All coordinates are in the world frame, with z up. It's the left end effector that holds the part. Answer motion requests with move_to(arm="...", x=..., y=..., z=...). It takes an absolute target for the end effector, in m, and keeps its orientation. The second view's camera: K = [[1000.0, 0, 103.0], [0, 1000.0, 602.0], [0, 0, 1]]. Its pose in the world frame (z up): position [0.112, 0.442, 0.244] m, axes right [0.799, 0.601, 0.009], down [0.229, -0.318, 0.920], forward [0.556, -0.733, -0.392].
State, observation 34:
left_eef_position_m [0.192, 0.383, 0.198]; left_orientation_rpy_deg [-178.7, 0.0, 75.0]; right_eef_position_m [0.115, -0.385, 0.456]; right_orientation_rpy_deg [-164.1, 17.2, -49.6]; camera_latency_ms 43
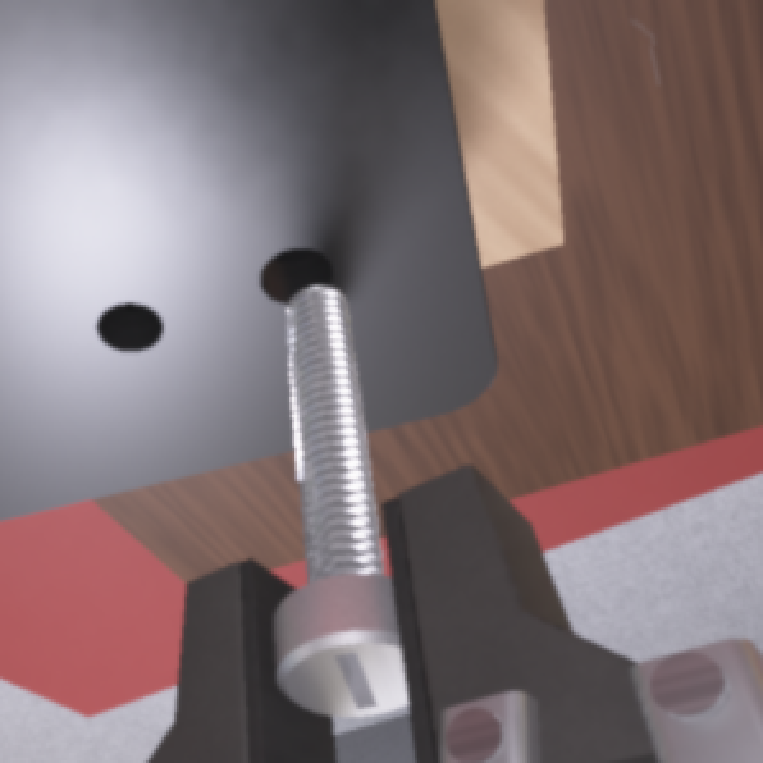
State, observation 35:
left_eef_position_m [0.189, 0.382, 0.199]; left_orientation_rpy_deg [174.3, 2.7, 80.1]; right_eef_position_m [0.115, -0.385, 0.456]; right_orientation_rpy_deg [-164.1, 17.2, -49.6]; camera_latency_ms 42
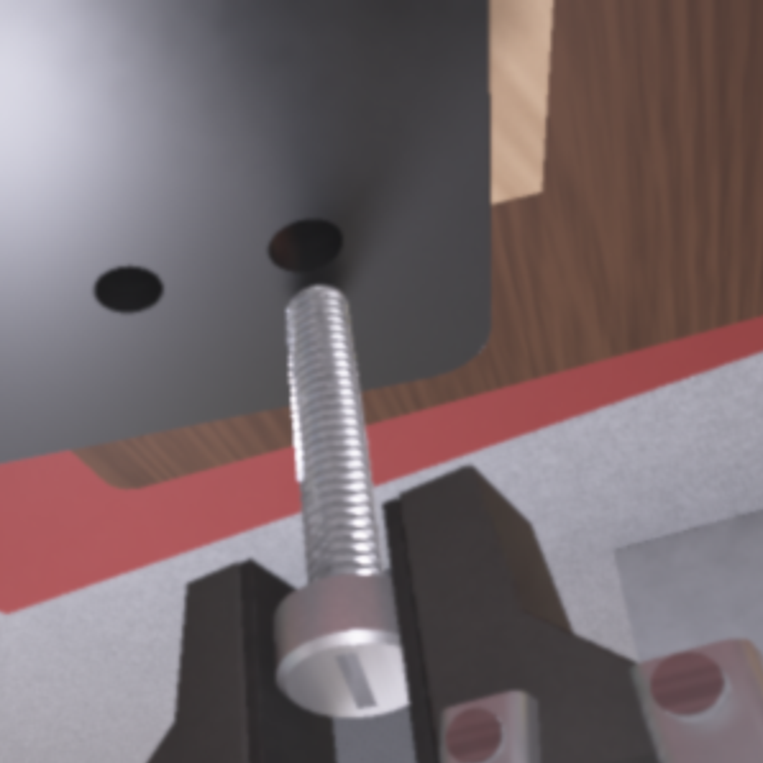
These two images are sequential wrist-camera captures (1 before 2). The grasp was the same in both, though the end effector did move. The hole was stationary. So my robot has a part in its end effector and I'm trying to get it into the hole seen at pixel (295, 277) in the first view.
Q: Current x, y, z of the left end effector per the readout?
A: [0.189, 0.382, 0.199]
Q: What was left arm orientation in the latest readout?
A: [174.3, 2.7, 80.1]
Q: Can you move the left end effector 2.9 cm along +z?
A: move_to(arm="left", x=0.189, y=0.382, z=0.228)
